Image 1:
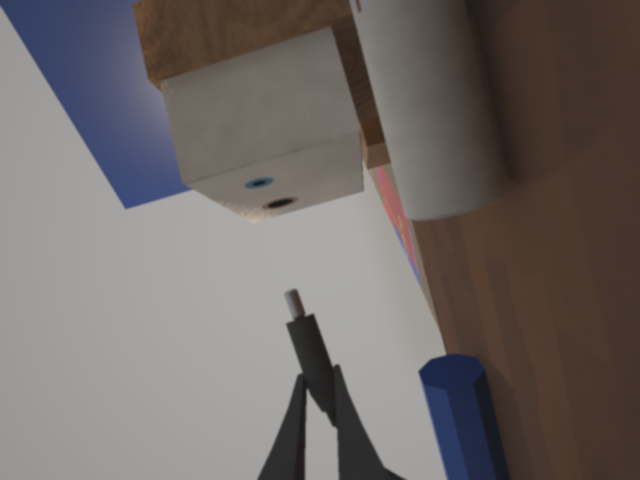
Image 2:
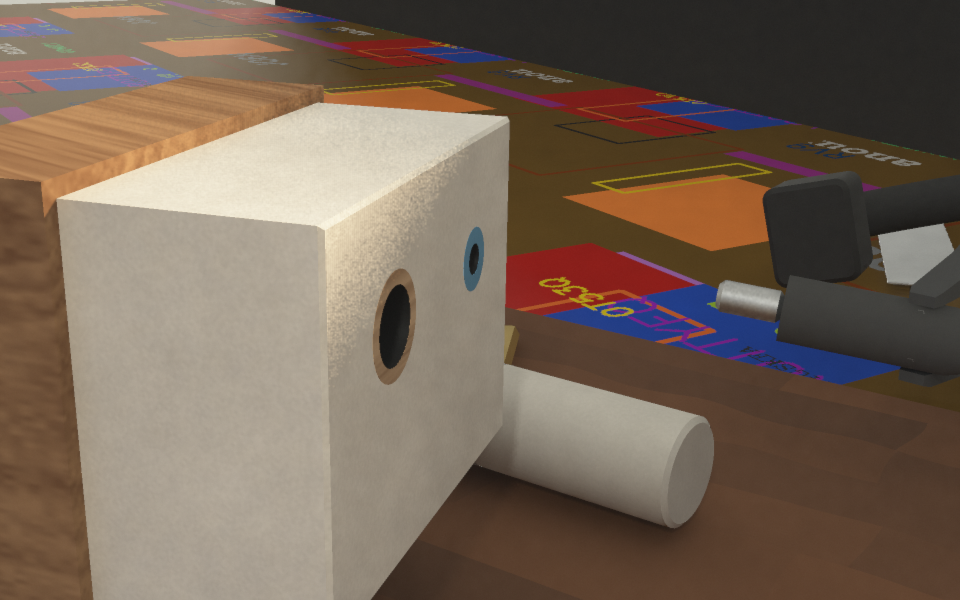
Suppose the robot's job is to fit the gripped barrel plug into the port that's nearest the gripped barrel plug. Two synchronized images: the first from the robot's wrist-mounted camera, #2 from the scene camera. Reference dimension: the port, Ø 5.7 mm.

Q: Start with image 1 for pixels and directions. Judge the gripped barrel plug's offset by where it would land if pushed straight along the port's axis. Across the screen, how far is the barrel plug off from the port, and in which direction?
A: 1.6 mm to the right
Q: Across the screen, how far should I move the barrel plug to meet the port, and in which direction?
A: 1.6 mm to the left
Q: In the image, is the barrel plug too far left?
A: No
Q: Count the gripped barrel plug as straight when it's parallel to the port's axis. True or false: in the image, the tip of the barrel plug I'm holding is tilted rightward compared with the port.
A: False
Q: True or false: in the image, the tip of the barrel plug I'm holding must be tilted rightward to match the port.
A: True
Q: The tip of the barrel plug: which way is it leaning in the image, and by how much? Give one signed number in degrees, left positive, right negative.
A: 5°
